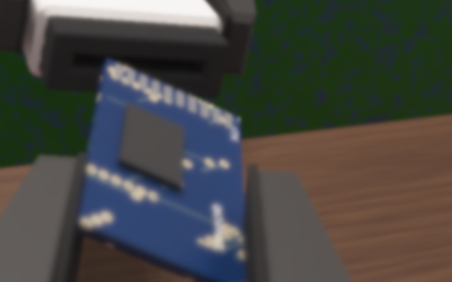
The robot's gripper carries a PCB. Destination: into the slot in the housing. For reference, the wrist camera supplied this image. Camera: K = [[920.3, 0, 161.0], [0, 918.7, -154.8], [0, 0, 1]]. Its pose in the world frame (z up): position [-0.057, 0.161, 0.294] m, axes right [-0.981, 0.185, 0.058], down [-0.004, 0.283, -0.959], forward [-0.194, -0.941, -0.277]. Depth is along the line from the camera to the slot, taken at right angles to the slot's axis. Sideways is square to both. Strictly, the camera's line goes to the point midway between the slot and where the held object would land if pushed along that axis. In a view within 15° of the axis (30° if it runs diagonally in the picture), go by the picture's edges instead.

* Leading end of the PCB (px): (171, 91)
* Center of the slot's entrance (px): (140, 66)
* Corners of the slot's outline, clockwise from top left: (75, 56), (205, 64), (202, 76), (73, 69)
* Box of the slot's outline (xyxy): [73, 56, 205, 76]
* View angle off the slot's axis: 29.9 degrees
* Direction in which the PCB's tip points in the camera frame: [0.04, -0.32, 0.95]
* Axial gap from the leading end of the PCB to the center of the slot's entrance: 0.0147 m
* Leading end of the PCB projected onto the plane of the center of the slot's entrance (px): (146, 50)
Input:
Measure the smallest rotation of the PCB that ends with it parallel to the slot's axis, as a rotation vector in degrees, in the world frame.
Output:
[6, -1, 18]
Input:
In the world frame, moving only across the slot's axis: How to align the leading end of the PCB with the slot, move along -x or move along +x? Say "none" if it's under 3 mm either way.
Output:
none
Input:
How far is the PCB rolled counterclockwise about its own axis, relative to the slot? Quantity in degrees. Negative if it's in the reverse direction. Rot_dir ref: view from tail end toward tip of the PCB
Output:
-14.5
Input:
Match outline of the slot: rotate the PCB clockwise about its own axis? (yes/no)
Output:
No
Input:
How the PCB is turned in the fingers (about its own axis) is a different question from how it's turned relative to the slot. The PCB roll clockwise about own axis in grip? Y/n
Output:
Yes
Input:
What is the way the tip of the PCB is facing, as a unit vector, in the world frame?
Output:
[-0.22, -0.97, 0.04]
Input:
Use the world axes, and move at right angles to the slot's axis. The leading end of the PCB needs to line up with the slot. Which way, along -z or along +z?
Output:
-z
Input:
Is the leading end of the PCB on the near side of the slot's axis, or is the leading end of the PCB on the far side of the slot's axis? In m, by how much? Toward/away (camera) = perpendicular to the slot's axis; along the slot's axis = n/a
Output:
0.0021 m to the near side
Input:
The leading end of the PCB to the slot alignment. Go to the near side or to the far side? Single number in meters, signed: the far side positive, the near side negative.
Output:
0.0021
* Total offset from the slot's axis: 0.0030 m
